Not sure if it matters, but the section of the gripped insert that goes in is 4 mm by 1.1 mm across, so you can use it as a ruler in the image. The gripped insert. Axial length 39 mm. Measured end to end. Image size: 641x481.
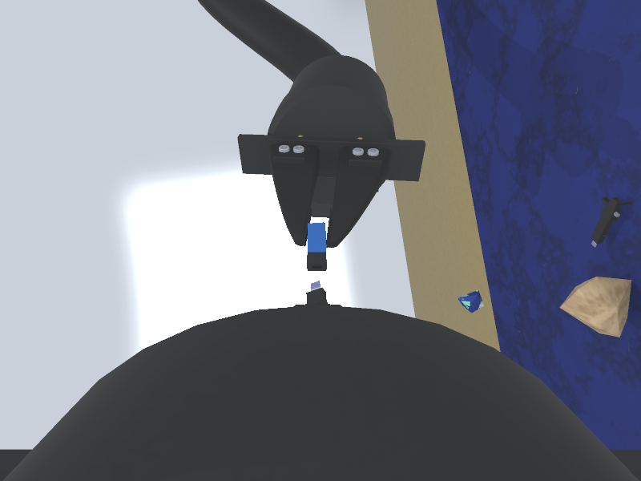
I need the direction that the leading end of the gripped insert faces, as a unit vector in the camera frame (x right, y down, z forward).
[-0.05, -0.70, 0.71]

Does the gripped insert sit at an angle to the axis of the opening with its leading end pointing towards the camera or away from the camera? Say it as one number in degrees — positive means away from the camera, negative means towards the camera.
1.1

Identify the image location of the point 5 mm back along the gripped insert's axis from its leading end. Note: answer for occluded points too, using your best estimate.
(316, 293)

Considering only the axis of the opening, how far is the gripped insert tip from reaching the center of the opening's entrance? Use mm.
9 mm

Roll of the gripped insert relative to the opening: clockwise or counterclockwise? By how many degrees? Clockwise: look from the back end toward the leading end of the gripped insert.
Can't tell exactly from this view: probably between 6.0° clockwise and 30.0° counterclockwise. A closer look or another angle would help.

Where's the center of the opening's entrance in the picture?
(316, 267)

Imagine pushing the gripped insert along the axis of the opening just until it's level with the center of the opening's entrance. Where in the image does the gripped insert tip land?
(315, 265)

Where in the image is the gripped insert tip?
(315, 282)

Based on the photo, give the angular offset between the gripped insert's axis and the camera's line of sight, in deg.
51.3°

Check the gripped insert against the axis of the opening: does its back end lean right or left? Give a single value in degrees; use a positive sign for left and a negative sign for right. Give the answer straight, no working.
-3.2
